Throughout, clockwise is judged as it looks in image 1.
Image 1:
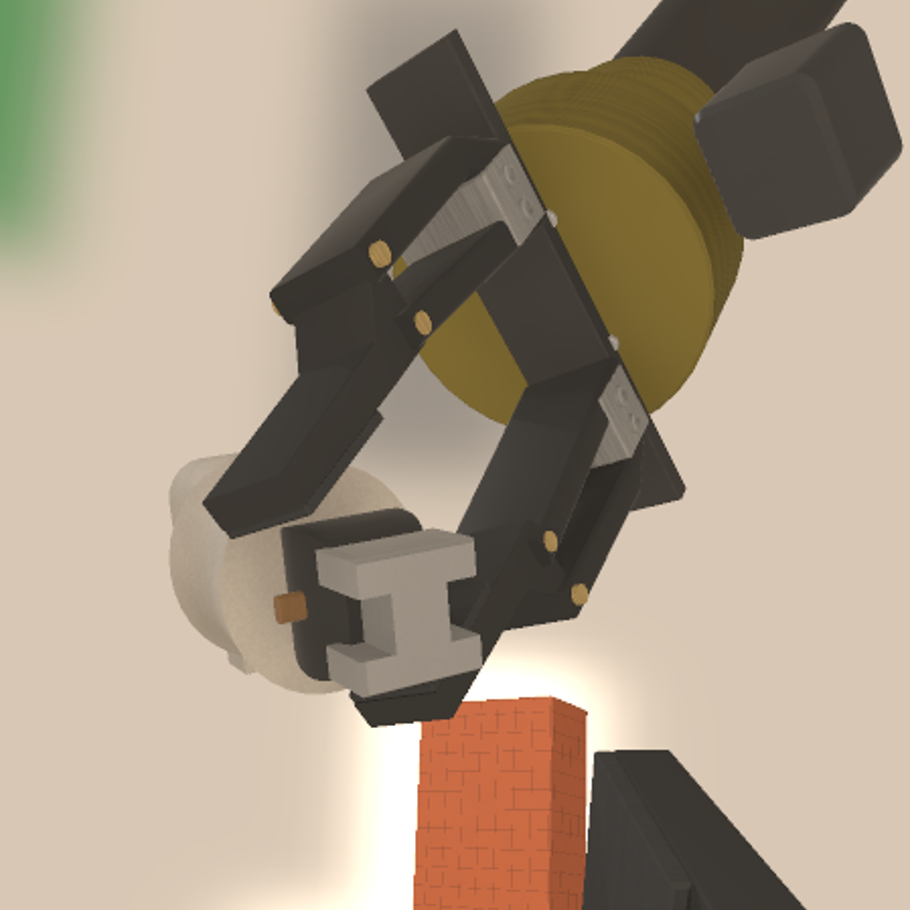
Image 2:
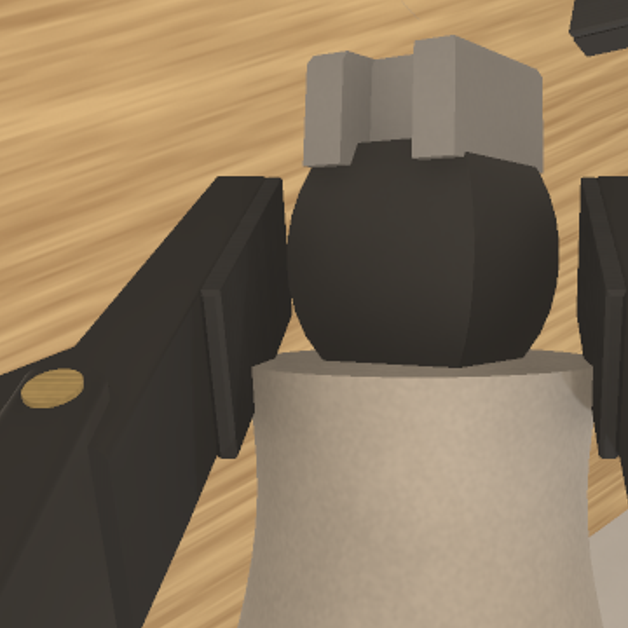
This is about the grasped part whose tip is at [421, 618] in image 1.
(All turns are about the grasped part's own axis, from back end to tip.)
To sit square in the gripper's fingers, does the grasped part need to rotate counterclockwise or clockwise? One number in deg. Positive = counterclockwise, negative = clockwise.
+30
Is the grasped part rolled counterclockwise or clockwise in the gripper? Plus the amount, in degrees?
clockwise, 30 degrees
